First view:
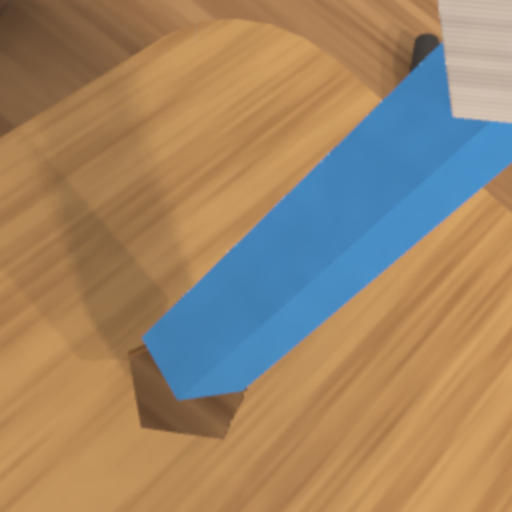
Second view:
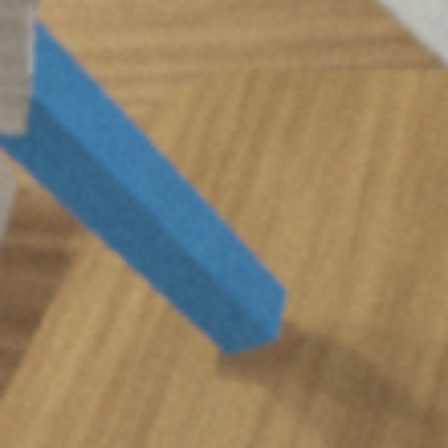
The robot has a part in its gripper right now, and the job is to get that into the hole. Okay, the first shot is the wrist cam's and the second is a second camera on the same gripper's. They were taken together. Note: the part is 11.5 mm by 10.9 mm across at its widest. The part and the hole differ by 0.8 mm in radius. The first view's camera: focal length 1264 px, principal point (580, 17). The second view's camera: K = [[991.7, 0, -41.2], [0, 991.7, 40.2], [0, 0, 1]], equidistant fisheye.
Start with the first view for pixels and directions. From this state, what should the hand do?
Tilt the part's tail end 11 degrees left and 4 degrees to the near side, pivoting on its lower end. Turn it 22 degrees clockwise, as seen from its tail end. Move the part 1 mm right. Then slide it straight in.
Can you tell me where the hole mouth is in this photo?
(190, 381)
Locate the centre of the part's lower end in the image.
(199, 349)
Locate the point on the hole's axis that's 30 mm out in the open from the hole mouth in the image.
(281, 227)
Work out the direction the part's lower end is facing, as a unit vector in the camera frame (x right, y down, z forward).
[-0.63, 0.57, 0.54]
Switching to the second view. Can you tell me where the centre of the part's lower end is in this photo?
(249, 315)
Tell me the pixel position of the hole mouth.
(256, 346)
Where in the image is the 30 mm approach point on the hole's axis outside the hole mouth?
(190, 219)
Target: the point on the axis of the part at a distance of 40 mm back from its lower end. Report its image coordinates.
(82, 149)
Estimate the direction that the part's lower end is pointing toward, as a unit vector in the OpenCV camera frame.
[0.63, 0.61, 0.48]
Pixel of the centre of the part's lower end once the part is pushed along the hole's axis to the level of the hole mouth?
(262, 342)
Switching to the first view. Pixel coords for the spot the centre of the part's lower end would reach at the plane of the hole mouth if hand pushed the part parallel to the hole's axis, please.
(180, 381)
